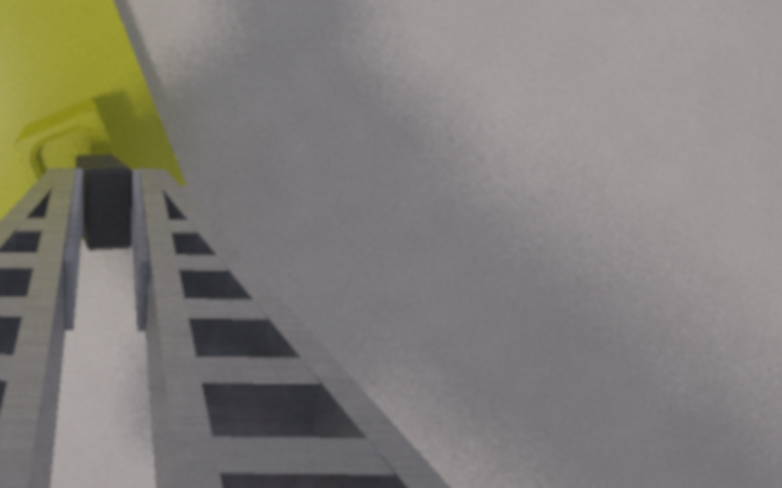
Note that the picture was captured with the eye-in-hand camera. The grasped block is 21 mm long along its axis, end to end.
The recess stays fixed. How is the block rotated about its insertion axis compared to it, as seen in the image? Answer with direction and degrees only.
clockwise 22 degrees
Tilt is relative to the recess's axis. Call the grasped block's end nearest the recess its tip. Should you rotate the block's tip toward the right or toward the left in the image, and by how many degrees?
Toward the right, 6°
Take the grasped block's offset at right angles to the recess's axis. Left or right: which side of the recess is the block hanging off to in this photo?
right
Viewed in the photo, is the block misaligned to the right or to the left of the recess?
Right
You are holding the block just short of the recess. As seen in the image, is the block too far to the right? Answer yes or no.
Yes
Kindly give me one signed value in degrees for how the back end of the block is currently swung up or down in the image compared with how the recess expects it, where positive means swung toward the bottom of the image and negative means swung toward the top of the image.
-3°
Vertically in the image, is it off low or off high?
Low
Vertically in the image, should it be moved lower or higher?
Higher
